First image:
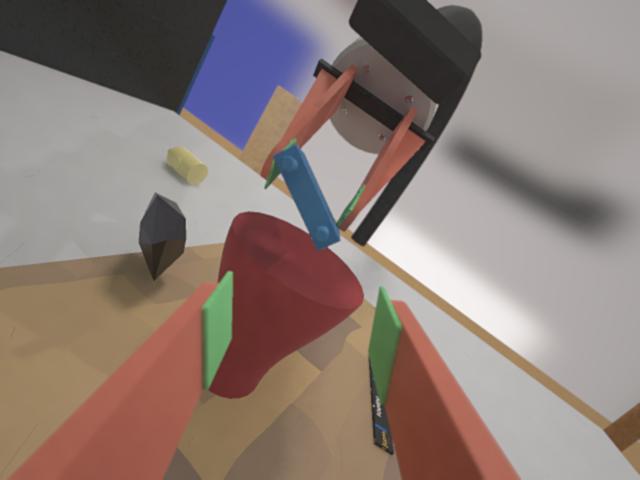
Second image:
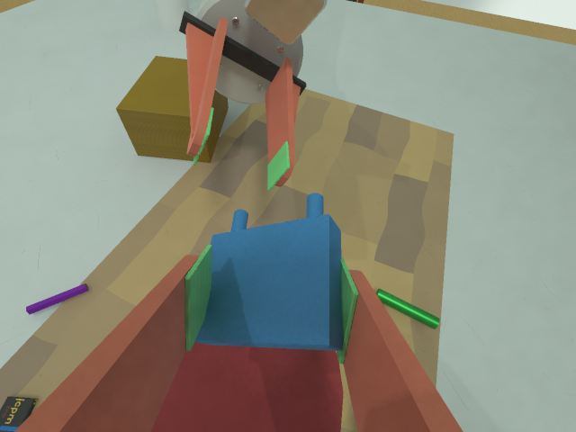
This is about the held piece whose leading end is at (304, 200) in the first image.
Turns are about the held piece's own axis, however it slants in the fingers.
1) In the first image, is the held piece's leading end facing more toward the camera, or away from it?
toward

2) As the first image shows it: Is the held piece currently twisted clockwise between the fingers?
yes

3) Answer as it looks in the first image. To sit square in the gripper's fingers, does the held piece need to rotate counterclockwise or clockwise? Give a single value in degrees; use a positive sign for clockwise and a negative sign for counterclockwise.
-31.5
